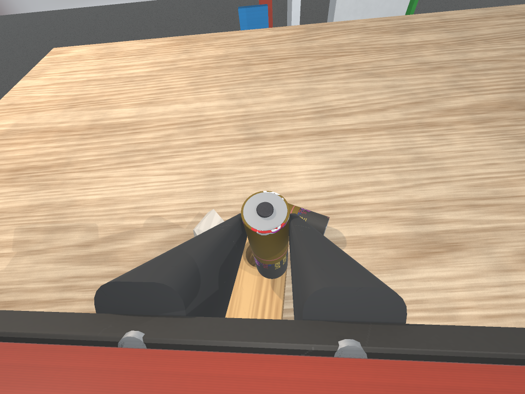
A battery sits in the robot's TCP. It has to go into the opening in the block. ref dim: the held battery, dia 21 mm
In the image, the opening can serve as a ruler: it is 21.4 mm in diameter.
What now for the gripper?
Move the battery 0.0072 m left and 0.0130 m away from the camera. Then push it straight in.

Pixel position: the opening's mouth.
x=259, y=252

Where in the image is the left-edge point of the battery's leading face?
x=256, y=265

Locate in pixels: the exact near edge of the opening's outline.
x=261, y=266

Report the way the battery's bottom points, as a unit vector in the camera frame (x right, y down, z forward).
[0.07, 0.55, 0.83]

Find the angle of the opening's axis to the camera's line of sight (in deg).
23°

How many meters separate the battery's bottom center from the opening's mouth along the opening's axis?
0.0100 m

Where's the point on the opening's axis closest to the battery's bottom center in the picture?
x=258, y=246

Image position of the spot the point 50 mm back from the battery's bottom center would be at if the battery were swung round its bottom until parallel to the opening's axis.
x=268, y=227

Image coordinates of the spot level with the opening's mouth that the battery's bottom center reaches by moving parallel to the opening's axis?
x=272, y=268
